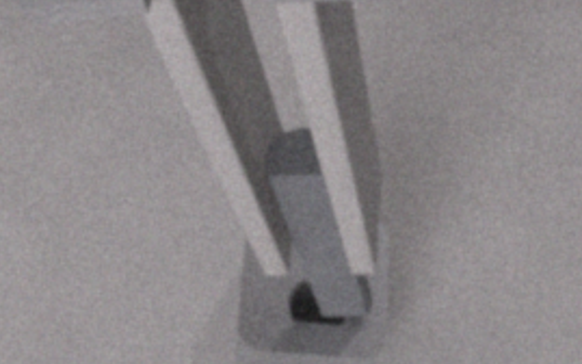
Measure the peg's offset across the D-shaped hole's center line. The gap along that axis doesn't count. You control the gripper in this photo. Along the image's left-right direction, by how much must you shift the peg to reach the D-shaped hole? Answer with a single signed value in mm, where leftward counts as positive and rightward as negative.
+5.4 mm
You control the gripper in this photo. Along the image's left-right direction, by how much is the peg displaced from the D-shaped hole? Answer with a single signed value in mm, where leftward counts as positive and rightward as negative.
-5.4 mm
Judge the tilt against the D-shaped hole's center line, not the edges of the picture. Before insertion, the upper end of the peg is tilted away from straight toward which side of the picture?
Left
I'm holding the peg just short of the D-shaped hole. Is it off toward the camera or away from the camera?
It's off away from the camera.
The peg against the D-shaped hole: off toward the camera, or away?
away
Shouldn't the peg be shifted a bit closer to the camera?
Yes
